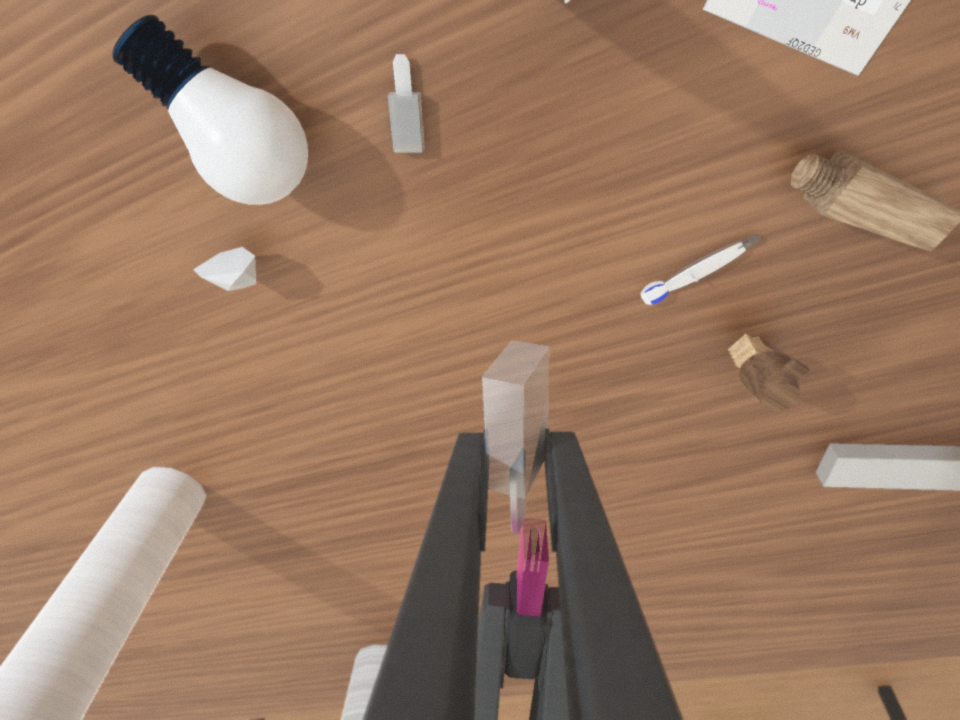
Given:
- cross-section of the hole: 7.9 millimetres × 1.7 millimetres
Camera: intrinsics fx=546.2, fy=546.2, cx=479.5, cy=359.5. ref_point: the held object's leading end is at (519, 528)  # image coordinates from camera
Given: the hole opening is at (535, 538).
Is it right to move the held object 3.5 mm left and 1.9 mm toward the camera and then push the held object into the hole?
Not yet. That move goes the wrong way. Swing the held object's tail end 5° right, pivoting on its tip. Twist it 21° counterclockwise, as seen from its tail end. Move the held object 3.5 mm right and 1.9 mm toward the camera. Then guide it straight in.
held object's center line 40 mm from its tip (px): (517, 361)
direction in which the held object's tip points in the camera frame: [0.05, 0.87, 0.49]
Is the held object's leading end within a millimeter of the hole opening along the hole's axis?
yes
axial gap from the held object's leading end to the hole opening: 0.3 mm
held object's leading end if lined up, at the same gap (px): (535, 537)
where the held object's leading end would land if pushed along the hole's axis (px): (519, 529)
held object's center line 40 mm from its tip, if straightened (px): (538, 360)
